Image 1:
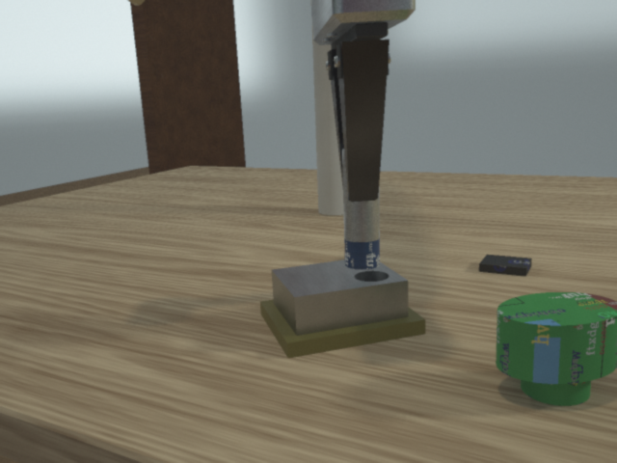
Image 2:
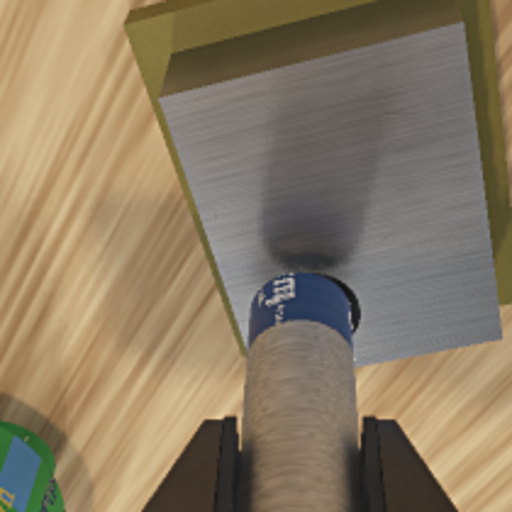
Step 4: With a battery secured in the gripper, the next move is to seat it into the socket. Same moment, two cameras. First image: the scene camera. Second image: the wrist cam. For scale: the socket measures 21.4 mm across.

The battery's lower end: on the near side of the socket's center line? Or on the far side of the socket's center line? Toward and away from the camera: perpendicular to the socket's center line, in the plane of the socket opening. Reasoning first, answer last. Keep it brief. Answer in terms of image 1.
Image 1: tip at [362, 264], socket at [371, 276]
Image 2: tip at [300, 314], socket at [311, 315]
Let g be the gap along the axis, d the offset away from image 1's camera, and s the offset to the right in image 1
s ≈ -5.3 mm
In image 1 it looks 6.8 mm out along the axis: 0.95 g + 0.31 d = 6.8
In image 2 it looks -2.3 mm across the axis (right is positive): 0.99 d - 0.16 s = -2.3
Solving: g = 8.2 mm, d = -3.2 mm
Final answer: Near side
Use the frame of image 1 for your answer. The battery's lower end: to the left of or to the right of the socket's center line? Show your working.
Tip at [362, 264], socket at [371, 276]
Gap along the axis ≈ 8.2 mm
Pushed straight in, it lands at [362, 278]
Its miss has a component of 8.8 px left
Scale that way ≈ 1.65 px/mm
Offset = 8.8 / 1.65 = 5.3 mm
Final answer: Left
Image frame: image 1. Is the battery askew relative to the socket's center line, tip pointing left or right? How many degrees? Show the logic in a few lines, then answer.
Tip at [362, 264]
30 mm back along its center line: [361, 216]
If it were straight, that would be at [361, 216]
The difference has a component of 0.5 px right
At about 1.7 px/mm, that's 0.5 / 1.7 = 0.3 mm
Its back end leans asin(0.3 / 30) = 1° that way, so its tip points left
Final answer: Left, 1 deg
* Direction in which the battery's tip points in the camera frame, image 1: [0.04, 0.97, 0.24]
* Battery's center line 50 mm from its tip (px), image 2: [299, 486]
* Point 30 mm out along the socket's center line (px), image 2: [313, 402]
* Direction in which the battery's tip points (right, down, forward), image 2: [0.00, -0.67, 0.74]
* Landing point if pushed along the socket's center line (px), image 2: [300, 292]
